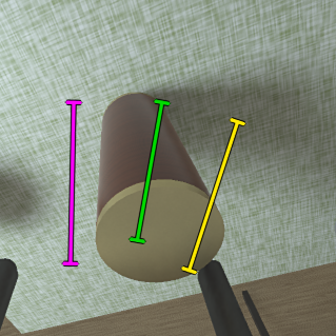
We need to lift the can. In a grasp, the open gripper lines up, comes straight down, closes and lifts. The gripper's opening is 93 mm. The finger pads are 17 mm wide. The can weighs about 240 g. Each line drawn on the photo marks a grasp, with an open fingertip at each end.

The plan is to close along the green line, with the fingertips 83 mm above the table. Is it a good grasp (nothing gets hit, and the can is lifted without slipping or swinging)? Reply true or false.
true
